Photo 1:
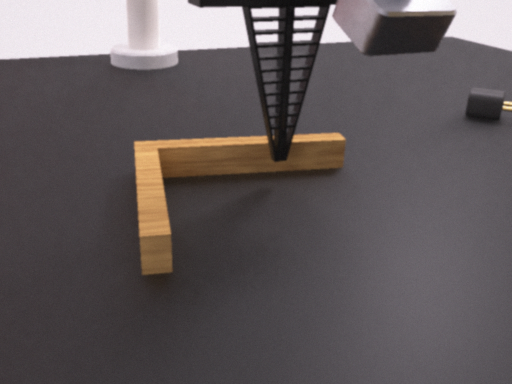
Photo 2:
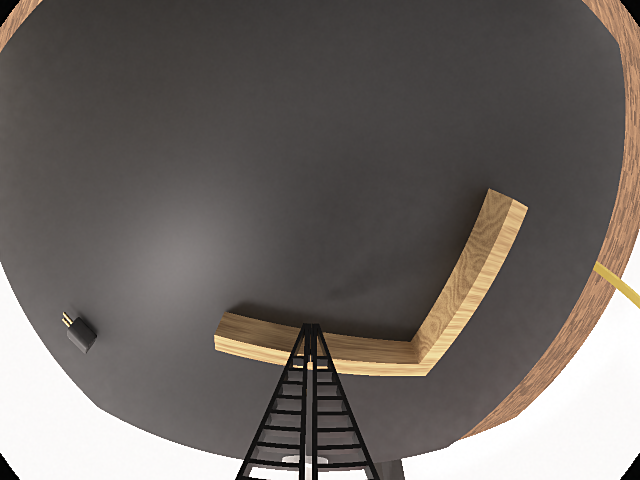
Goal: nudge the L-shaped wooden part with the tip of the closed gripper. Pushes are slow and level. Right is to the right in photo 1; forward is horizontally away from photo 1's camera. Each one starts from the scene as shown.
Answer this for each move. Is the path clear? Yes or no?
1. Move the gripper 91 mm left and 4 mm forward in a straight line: No
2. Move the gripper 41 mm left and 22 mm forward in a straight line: No
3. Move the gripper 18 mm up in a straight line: Yes
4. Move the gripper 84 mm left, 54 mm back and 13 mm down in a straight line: No
